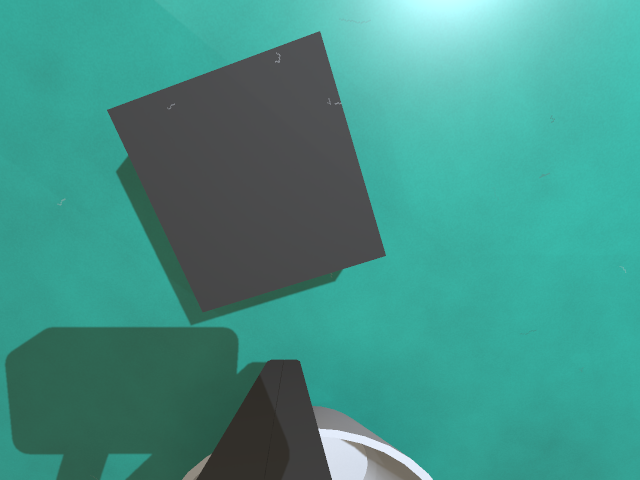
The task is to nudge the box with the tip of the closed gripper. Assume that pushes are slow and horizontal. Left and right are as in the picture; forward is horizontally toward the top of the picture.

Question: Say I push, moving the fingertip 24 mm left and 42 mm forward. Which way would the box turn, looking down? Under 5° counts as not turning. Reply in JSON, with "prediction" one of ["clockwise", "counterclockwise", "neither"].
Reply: {"prediction": "clockwise"}
